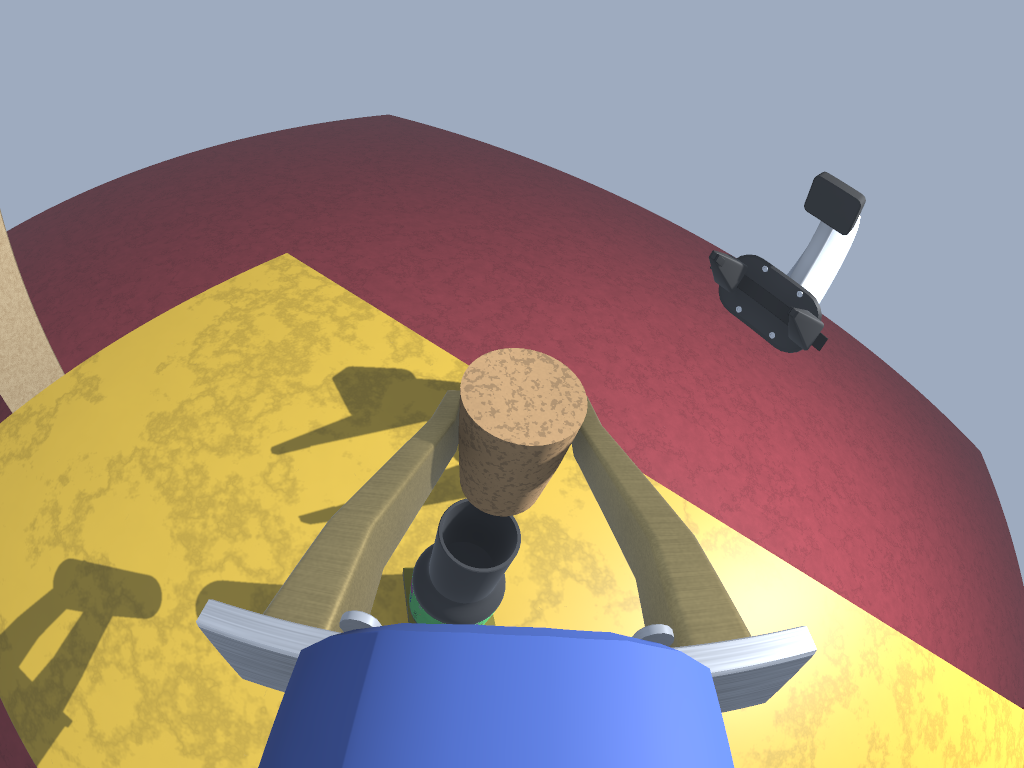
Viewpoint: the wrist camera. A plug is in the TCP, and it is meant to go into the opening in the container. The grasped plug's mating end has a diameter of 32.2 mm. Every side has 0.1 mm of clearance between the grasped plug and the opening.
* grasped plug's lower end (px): (501, 479)
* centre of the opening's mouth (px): (480, 533)
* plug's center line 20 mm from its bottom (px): (510, 446)
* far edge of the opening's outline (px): (492, 503)
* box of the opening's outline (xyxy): [442, 500, 517, 568]
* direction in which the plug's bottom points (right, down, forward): [-0.15, 0.67, 0.73]
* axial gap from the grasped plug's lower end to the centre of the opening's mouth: 42.0 mm
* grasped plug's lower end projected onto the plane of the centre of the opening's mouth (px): (479, 531)
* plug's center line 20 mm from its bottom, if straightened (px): (515, 444)

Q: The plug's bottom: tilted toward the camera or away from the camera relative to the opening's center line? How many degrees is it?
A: away, 4.2 degrees

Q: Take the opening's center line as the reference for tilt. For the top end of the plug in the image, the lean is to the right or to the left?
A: left

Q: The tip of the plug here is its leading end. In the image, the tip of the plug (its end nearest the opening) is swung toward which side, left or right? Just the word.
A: right
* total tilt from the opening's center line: 5.6 degrees
